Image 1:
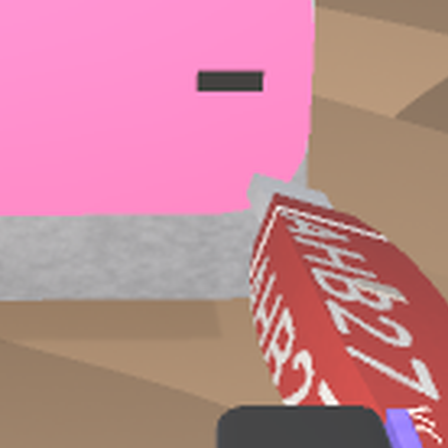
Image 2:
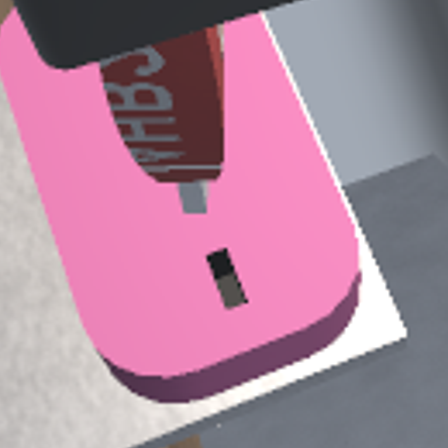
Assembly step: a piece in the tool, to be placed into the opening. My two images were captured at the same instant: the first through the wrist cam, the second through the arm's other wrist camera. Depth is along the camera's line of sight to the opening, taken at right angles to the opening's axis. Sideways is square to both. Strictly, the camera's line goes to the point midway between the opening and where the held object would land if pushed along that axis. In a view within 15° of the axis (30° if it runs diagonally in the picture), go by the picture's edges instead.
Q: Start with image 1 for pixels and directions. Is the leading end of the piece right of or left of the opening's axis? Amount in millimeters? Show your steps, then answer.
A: Tip at [284, 192], opening at [230, 80]
Gap along the axis ≈ 29.1 mm
Pushed straight in, it lands at [243, 81]
Its miss has a component of 12.4 px right
Scale that way ≈ 8.54 px/mm
Offset = 12.4 / 8.54 = 1.5 mm
So: Right, 1.5 mm
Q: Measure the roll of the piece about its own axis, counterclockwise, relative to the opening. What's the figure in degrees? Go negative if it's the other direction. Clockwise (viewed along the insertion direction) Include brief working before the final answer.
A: Across its tip, its midline runs from [280, 202] to [288, 181]
Matched to the opening, that would run from [284, 202] to [284, 181]
So it's rolled about 19° clockwise
So: -19
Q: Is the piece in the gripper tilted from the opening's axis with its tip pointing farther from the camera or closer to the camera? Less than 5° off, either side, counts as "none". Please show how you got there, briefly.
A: If it were straight, the piece would be seen about 28° from end-on
It's seen about 27° from end-on
Its tail end leans 28 - 27 = 1° closer to the camera, so its tip points farther from the camera
So: none
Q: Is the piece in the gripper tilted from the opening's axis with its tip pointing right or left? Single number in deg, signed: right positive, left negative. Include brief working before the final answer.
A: Tip at [284, 192]
30 mm back along its center line: [370, 357]
If it were straight, that would be at [350, 370]
The difference has a component of 23.3 px right
At about 13.43 px/mm, that's 23.3 / 13.43 = 1.7 mm
Its tail end leans asin(1.7 / 30) = 3° that way, so its tip points left
So: -3
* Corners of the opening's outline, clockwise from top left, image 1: [197, 70], [264, 69], [263, 91], [196, 91]
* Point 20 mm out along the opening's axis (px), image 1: [254, 151]
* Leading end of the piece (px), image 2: [196, 181]
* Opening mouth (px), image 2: [226, 278]
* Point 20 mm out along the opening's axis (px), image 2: [204, 207]
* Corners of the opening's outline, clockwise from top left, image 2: [204, 255], [226, 247], [248, 302], [226, 310]
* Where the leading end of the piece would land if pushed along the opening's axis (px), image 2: [229, 290]
